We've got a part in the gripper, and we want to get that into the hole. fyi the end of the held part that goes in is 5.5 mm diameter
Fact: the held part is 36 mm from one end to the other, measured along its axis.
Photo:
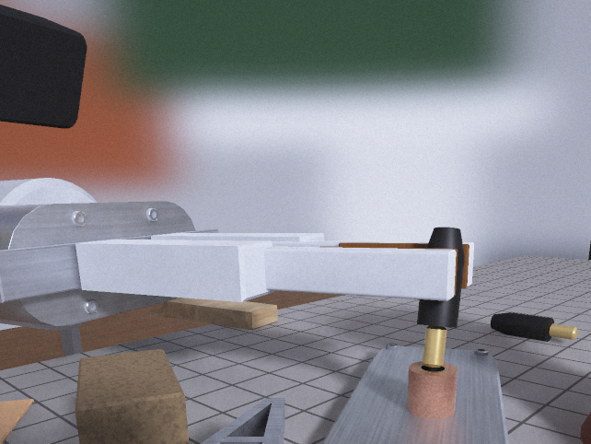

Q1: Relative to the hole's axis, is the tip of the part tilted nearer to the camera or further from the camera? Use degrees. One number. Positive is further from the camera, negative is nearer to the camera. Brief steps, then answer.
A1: If it were straight, the part would be seen about 72° from end-on
It's seen about 85° from end-on
Its tail end leans 85 - 72 = 13° further from the camera, so its tip points nearer to the camera
=> -13
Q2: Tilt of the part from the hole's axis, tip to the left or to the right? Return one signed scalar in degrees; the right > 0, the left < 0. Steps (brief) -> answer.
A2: Tip at (432, 366)
30 mm back along its center line: (444, 254)
If it were straight, that would be at (438, 253)
The difference has a component of 6.6 px to the right
At about 3.99 px/mm, that's 6.6 / 3.99 = 1.7 mm
Its tail end leans asin(1.7 / 30) = 3° that way, so its tip points to the left
=> -3
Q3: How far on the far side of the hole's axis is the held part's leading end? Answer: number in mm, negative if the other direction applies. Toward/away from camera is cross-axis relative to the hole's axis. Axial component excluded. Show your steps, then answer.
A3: Tip at (432, 366), hole at (432, 368)
Gap along the axis ≈ 0.6 mm
Pushed straight in, it lands at (432, 368)
Its miss has a component of 0.6 px nearer to the camera
Scale that way ≈ 1.14 px/mm
Offset = 0.6 / 1.14 = 0.5 mm
=> -0.5
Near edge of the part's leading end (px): (432, 367)
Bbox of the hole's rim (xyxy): [420, 364, 444, 371]
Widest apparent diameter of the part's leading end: 15 px
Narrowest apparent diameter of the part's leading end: 1 px
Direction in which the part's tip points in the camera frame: [-0.09, 0.99, 0.08]
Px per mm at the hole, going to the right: 3.8
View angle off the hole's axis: 72 degrees
